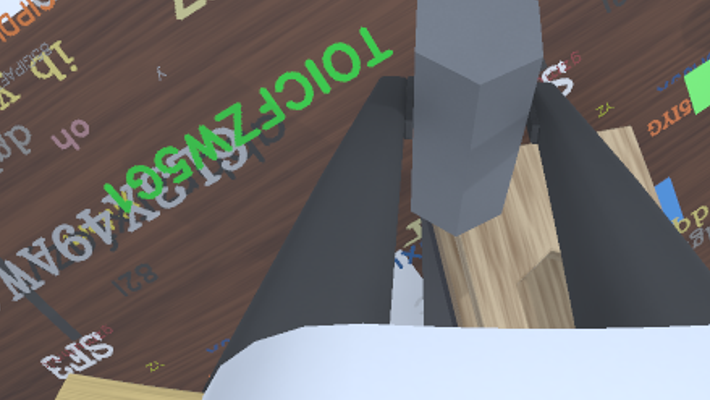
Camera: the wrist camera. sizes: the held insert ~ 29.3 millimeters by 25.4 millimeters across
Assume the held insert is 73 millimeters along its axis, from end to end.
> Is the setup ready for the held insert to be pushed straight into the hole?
No. Tilt the held insert's tail end 5.5° to the right and 4.0° toward the bottom of the picture, pivoting on its tip. Turn it 15.4° anticlockwise, as seen from its tail end. Move the held insert 33 mm to the right and 29 mm toward the bottom of the picture. Then guide it straight in.
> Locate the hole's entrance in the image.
(566, 297)
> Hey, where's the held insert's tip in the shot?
(456, 189)
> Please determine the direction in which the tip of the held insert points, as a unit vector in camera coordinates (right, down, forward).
[0.01, 0.58, 0.82]
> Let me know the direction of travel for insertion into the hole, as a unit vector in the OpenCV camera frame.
[-0.09, 0.52, 0.85]
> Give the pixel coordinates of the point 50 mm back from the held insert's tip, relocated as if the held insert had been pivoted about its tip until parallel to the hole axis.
(492, 103)
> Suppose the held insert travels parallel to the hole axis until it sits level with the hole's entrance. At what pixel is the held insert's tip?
(450, 203)
